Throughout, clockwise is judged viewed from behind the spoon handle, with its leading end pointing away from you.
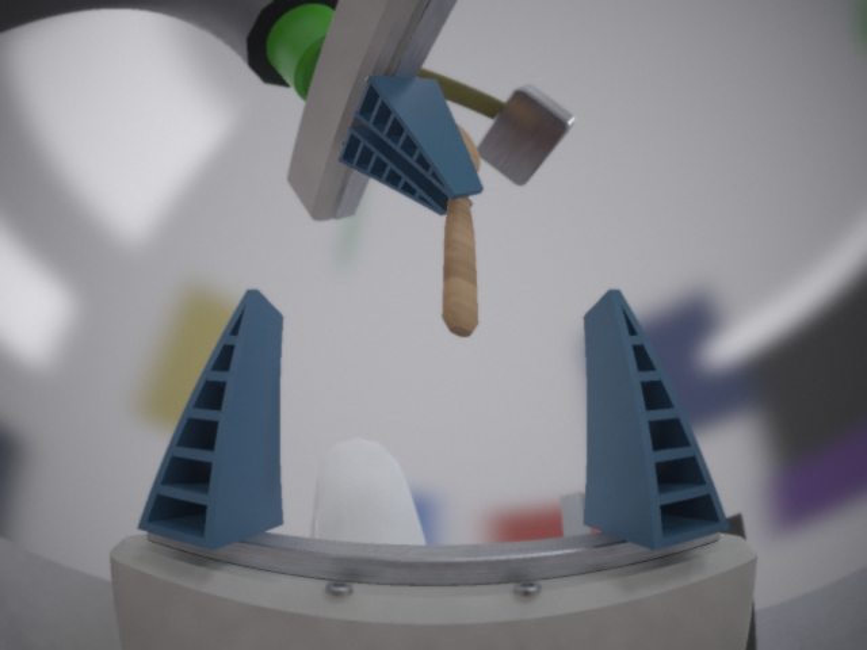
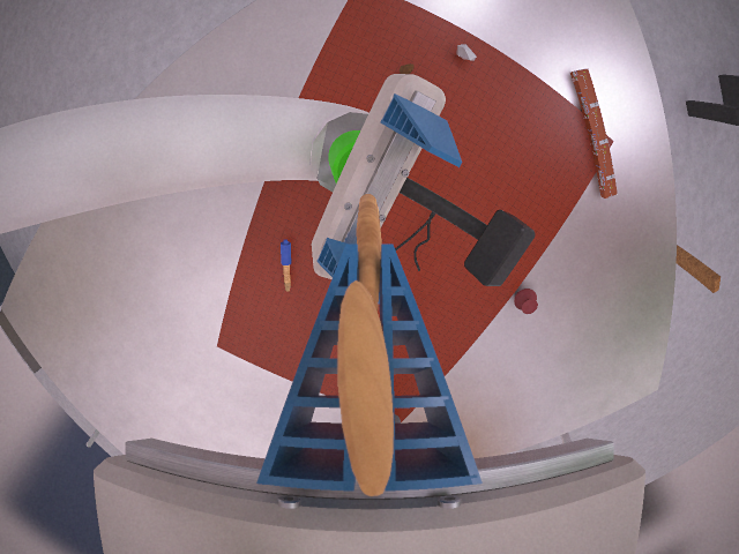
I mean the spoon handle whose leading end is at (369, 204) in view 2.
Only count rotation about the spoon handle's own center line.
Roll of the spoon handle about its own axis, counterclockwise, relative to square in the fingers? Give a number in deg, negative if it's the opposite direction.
14
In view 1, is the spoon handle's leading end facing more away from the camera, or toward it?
Toward
